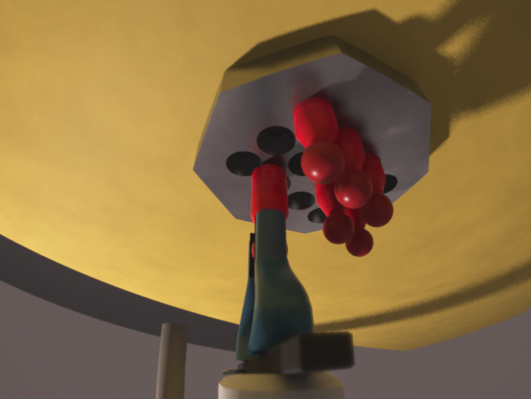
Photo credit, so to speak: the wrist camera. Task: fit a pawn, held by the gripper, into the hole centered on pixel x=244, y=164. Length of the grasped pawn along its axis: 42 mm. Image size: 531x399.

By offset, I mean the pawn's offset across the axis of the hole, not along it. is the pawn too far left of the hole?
no
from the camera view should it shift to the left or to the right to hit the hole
to the left
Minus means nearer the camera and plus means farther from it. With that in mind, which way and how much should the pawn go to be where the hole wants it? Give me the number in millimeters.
-5.5 mm
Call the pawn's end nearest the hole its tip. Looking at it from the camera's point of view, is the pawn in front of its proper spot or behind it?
behind
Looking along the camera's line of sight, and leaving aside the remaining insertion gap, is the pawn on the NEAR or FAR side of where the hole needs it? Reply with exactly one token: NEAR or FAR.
FAR
